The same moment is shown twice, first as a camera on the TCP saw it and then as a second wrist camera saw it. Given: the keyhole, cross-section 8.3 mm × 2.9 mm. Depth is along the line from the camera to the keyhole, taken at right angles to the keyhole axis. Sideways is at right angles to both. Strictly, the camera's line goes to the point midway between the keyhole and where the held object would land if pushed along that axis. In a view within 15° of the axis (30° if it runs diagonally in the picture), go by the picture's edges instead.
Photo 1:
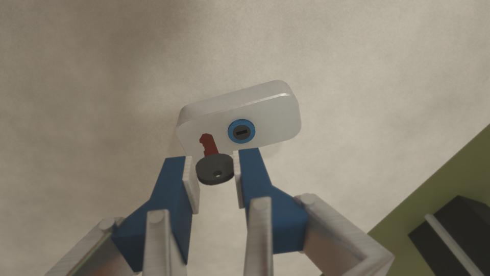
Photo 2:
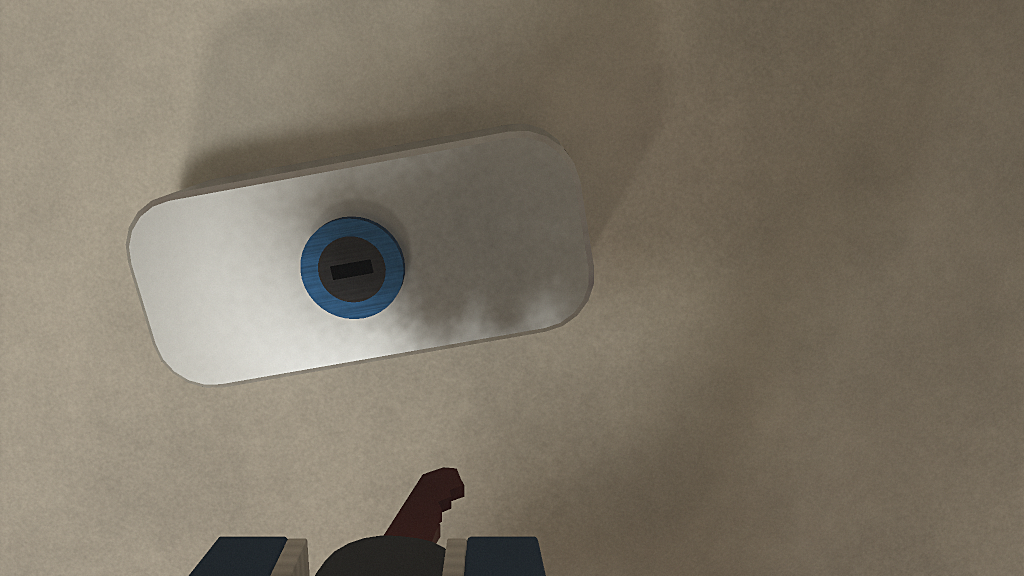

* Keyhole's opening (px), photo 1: [241, 132]
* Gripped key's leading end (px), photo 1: [204, 135]
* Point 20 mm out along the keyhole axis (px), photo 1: [244, 149]
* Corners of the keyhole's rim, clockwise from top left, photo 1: [235, 132], [246, 129], [247, 132], [236, 135]
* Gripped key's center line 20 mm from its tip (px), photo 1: [211, 155]
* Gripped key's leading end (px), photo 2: [450, 473]
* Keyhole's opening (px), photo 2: [351, 269]
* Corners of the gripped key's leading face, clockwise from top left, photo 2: [443, 467], [456, 468], [457, 479], [443, 478]
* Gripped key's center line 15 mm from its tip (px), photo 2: [422, 522]
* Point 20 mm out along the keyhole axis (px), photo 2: [330, 295]
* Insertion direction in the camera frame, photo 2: [0.00, -0.25, 0.97]
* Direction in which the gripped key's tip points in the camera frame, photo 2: [0.21, -0.27, 0.94]
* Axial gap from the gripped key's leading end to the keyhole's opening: 0.0364 m
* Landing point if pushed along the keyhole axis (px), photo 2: [462, 391]
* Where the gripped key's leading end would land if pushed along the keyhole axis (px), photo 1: [206, 104]

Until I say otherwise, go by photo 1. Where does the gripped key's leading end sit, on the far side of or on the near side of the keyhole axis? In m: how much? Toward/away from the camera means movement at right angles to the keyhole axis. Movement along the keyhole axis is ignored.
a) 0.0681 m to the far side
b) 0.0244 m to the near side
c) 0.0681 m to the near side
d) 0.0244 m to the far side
b

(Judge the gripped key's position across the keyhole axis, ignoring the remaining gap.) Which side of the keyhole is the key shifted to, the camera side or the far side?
The camera side, 24.4 mm.

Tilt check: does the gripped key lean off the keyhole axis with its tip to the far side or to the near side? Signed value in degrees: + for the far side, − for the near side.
3

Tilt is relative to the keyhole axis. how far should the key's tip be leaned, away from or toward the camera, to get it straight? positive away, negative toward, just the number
-3°

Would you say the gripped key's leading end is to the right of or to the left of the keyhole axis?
Left

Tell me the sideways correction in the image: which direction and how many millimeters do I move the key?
Right, 23.6 mm

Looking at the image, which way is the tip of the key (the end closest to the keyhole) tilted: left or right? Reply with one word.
left

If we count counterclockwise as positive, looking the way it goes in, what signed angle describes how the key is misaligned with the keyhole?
-10°

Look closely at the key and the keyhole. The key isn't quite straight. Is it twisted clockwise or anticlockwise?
clockwise
